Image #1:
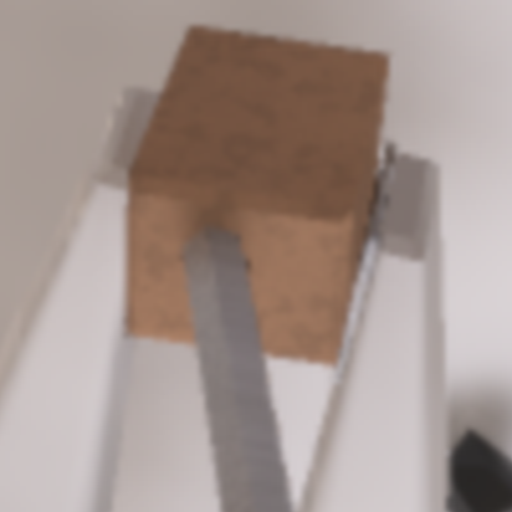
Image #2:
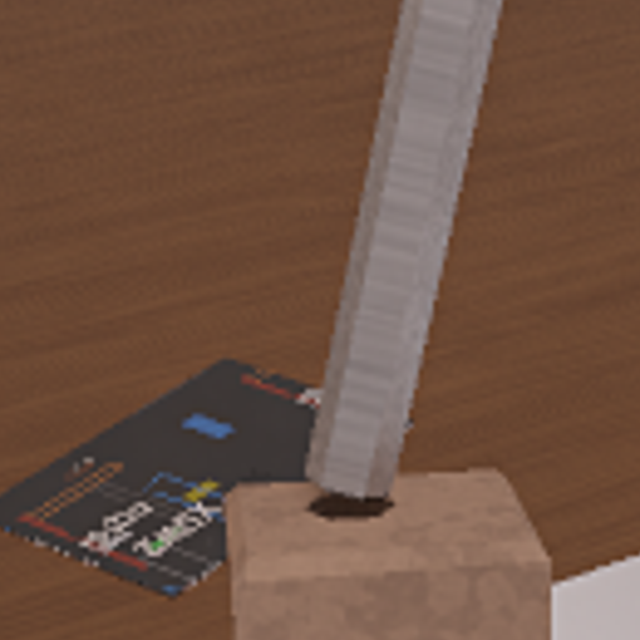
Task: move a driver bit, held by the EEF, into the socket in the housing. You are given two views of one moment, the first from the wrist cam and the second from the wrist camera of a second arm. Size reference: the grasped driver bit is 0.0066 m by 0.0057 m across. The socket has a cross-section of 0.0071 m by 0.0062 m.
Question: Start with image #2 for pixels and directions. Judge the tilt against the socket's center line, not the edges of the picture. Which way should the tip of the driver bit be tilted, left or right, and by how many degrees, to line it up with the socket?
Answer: Right, 15 degrees
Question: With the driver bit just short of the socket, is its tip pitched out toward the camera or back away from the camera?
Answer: Out toward the camera
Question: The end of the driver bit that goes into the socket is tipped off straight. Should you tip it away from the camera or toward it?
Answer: away
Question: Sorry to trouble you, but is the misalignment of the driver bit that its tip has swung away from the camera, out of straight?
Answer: No
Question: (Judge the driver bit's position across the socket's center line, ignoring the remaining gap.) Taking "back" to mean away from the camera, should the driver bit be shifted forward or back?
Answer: forward
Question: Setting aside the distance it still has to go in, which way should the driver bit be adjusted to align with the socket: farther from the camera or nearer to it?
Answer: Nearer
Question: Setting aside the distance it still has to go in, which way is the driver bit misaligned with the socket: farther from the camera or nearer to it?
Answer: Farther
